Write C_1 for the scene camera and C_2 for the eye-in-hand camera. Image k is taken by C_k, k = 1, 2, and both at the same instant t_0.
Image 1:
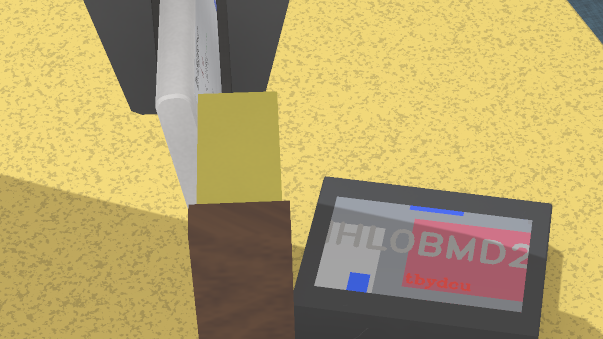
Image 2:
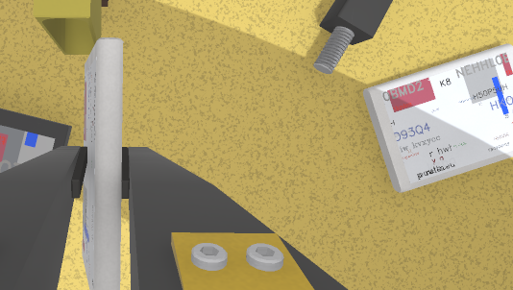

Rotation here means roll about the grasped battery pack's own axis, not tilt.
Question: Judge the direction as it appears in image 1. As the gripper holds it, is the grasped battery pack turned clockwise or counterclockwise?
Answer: Counterclockwise
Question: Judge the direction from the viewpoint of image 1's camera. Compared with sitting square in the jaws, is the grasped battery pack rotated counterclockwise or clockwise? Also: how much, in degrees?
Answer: Counterclockwise, 9°
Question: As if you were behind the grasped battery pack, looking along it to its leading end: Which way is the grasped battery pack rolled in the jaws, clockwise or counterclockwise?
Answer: Clockwise
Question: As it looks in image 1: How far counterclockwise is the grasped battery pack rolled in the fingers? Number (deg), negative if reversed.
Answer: 9
